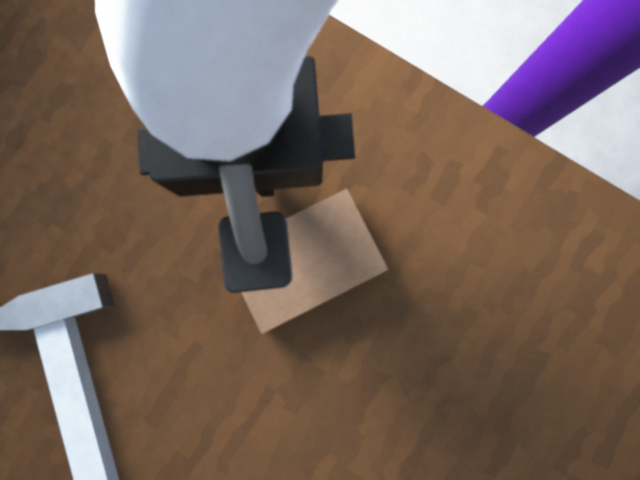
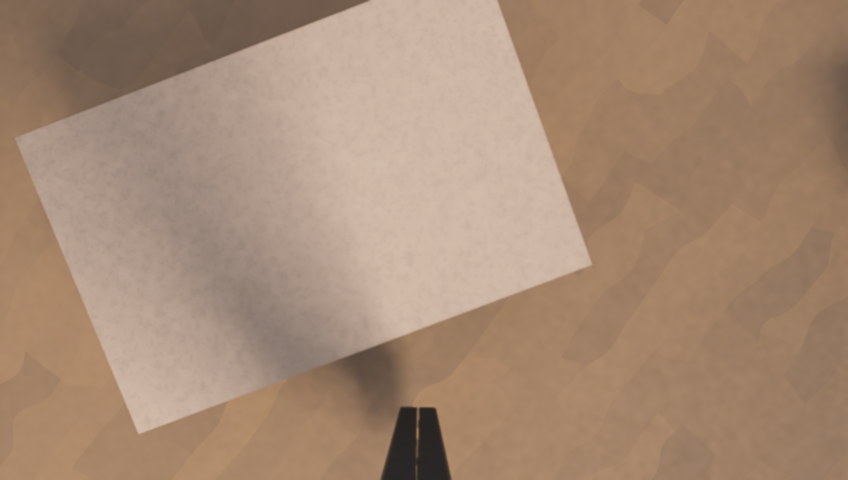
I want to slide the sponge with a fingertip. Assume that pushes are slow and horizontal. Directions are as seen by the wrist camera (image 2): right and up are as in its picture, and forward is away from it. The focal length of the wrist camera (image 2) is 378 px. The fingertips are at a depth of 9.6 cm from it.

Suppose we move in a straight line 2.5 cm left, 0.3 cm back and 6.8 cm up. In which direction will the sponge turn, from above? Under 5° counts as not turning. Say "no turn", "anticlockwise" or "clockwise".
no turn

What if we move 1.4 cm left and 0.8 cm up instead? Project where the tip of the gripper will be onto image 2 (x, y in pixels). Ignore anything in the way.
[363, 418]
